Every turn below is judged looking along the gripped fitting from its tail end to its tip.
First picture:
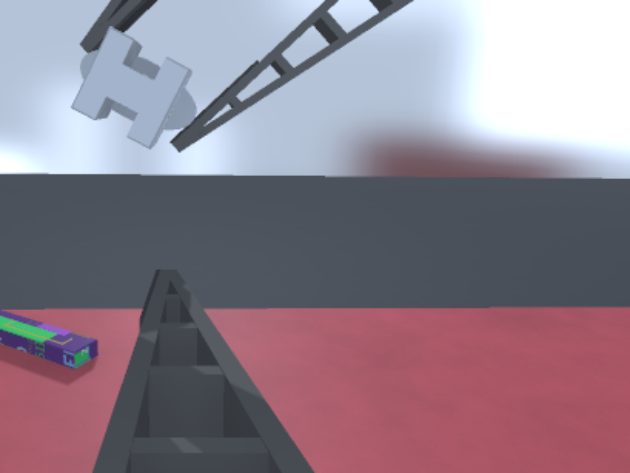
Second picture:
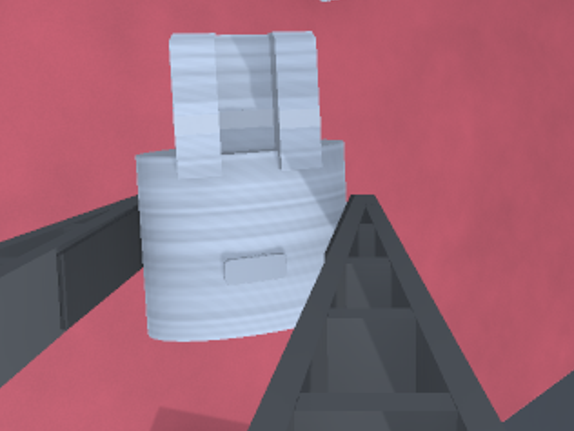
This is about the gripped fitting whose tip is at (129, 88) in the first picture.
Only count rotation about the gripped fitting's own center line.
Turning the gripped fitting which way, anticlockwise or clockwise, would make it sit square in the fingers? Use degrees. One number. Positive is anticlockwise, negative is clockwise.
20
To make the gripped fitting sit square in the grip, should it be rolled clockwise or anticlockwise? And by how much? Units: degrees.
anticlockwise, 20°
